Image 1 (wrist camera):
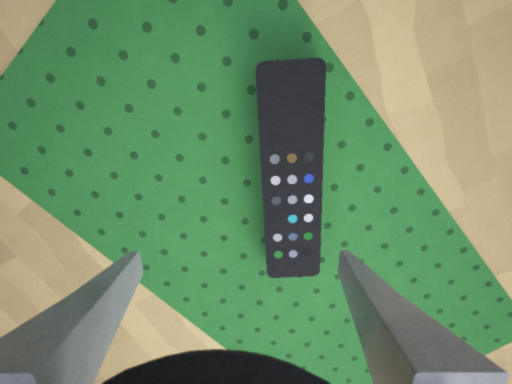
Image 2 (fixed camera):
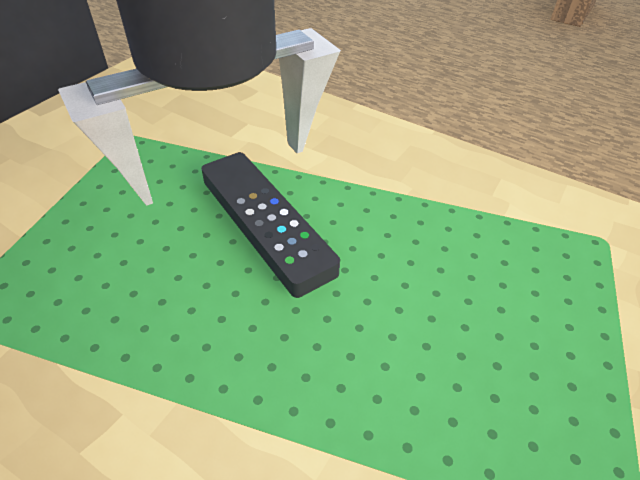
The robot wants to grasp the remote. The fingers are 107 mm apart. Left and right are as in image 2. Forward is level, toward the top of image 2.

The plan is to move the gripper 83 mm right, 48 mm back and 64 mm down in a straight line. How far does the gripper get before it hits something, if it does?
All the way
